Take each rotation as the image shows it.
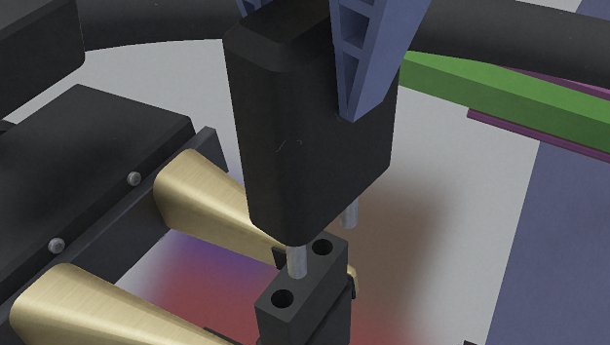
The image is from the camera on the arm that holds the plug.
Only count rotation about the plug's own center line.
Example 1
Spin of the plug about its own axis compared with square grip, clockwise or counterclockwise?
Counterclockwise
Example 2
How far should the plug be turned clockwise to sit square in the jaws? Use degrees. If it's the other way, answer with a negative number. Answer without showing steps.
4
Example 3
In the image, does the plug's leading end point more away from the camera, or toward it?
Away
